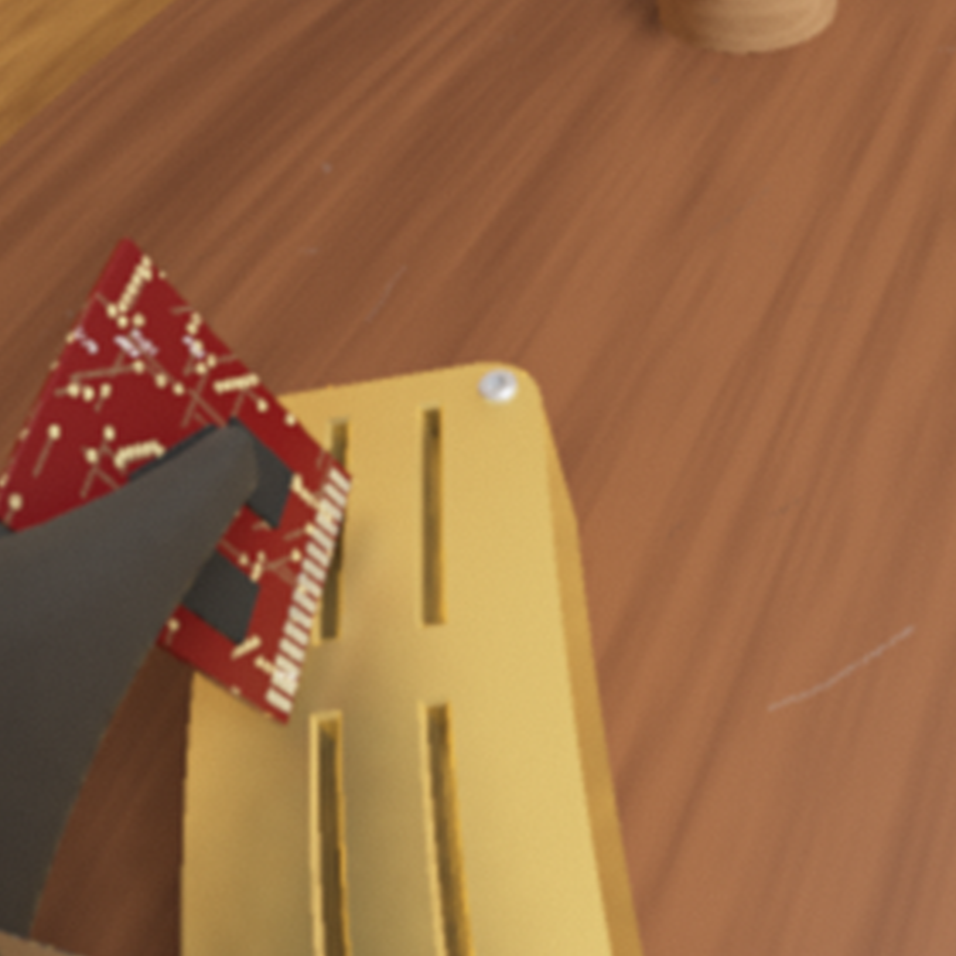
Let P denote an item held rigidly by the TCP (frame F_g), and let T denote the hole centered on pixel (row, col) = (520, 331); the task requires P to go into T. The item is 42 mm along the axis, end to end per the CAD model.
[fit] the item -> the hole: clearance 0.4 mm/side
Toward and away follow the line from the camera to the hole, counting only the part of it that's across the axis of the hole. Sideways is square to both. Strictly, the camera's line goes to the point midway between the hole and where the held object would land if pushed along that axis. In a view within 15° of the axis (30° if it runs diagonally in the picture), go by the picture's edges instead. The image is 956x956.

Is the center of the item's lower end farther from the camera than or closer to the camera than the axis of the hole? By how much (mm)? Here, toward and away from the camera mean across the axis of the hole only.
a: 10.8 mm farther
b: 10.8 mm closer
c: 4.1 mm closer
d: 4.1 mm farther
b
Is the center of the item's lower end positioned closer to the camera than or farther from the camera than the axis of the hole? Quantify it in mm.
closer, 10.8 mm
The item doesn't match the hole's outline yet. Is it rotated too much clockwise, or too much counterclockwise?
It's rotated too much clockwise.
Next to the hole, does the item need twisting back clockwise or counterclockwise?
counterclockwise
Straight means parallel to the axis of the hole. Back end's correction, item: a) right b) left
a
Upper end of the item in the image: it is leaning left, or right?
left
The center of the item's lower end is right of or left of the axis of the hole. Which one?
left
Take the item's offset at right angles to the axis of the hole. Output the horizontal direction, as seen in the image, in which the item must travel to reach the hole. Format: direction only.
right
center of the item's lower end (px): x=315, y=595
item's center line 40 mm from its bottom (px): x=69, y=376
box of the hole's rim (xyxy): [317, 418, 347, 638]
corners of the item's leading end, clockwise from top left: x=344, y=478, x=354, y=477, x=288, y=726, x=277, y=726
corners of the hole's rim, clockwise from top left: x=330, y=421, x=347, y=418, x=336, y=635, x=317, y=638
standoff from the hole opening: 2.6 mm
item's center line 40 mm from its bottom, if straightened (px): x=171, y=341
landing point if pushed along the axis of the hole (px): x=323, y=608
